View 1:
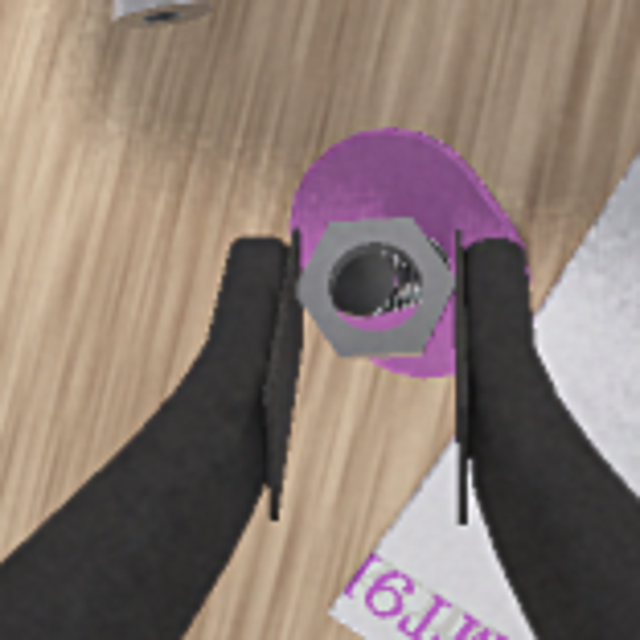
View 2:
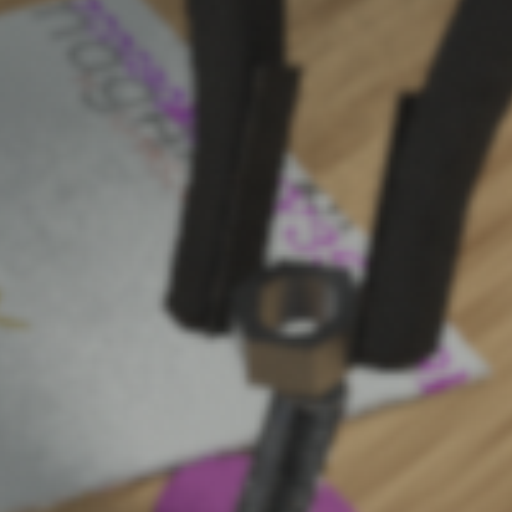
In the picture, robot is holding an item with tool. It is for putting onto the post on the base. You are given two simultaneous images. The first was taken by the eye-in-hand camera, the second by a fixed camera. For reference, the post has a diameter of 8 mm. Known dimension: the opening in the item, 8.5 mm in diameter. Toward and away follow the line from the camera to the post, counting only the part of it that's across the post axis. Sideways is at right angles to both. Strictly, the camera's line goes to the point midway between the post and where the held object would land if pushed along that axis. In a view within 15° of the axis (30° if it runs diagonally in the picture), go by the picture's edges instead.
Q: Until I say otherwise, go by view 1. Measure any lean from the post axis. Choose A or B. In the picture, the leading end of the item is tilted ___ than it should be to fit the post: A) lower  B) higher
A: A
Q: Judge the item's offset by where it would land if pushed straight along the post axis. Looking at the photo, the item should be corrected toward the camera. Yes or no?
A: No
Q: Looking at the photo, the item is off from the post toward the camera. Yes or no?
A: Yes
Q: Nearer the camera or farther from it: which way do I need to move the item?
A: Farther from it.
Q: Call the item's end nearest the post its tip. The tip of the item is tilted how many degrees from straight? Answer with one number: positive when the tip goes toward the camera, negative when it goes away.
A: -16°
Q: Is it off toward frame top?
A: No
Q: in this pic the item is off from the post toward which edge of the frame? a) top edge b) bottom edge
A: b
